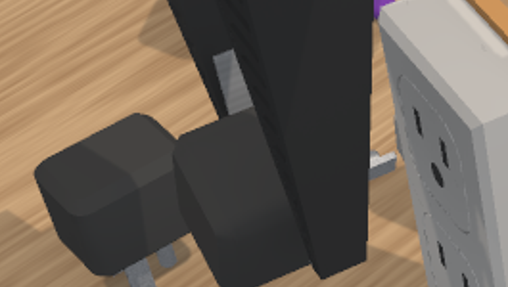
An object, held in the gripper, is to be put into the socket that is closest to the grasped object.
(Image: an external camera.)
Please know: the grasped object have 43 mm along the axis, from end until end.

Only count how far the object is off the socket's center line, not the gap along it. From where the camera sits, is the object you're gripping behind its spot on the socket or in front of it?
In front

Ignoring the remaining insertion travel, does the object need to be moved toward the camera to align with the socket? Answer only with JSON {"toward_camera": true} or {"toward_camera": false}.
{"toward_camera": false}

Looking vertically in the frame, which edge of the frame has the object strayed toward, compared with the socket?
The top edge
